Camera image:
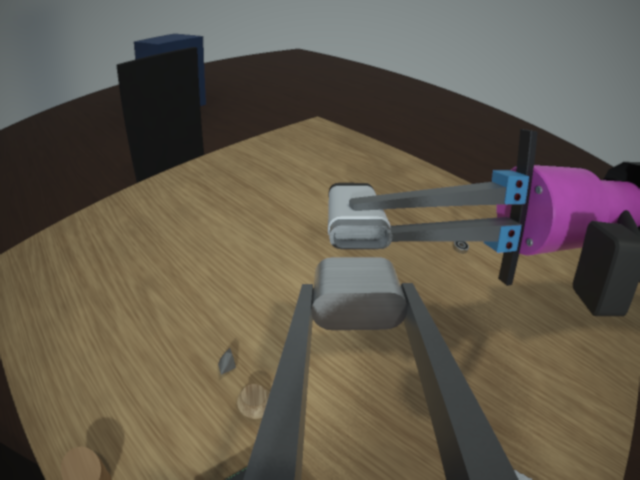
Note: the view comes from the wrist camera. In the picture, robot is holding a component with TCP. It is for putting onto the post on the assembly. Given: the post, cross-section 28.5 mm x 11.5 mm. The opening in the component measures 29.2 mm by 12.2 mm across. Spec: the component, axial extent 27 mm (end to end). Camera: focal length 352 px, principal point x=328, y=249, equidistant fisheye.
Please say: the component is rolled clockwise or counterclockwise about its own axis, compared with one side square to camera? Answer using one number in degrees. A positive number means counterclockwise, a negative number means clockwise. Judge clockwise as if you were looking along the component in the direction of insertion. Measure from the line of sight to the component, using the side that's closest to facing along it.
-8
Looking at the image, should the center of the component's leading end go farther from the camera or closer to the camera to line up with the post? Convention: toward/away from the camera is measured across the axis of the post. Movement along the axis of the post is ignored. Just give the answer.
Closer
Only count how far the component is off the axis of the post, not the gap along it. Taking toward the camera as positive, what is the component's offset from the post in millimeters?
-5 mm
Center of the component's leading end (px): x=355, y=274
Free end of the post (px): x=361, y=237
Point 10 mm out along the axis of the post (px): x=363, y=246
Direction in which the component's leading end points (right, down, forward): [0.01, -0.40, 0.92]
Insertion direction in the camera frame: [0.01, -0.40, 0.92]
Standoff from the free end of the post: 24 mm
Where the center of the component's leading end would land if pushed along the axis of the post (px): x=351, y=249
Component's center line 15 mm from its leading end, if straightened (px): x=357, y=293
